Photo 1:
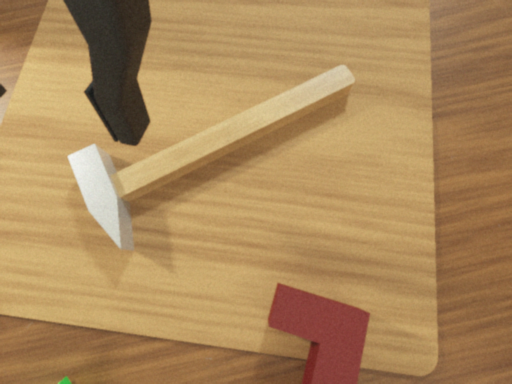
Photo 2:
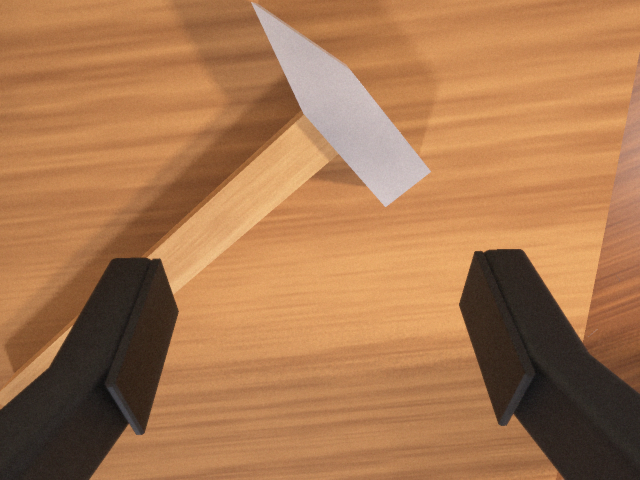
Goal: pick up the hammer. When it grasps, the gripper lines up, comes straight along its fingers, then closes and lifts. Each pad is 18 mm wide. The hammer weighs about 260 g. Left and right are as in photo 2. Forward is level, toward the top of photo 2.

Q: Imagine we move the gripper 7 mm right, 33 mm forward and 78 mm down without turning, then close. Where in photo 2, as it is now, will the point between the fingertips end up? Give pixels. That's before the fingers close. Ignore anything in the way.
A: (335, 86)

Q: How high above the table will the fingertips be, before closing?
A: 12 mm

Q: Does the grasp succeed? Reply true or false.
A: true
